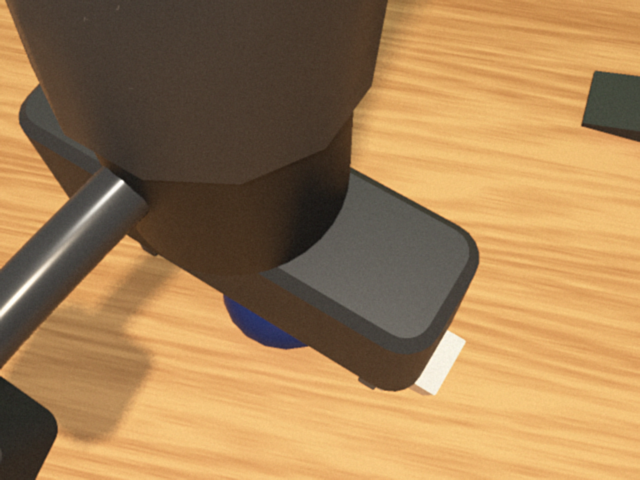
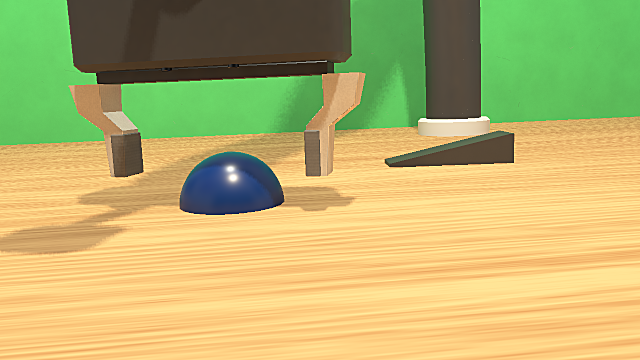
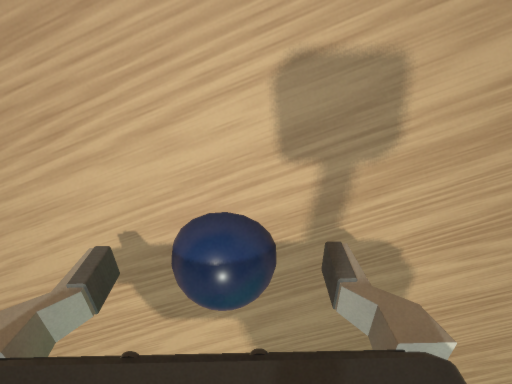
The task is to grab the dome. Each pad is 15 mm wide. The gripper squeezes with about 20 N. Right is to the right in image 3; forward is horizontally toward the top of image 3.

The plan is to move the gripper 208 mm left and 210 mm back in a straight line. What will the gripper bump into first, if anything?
The dome
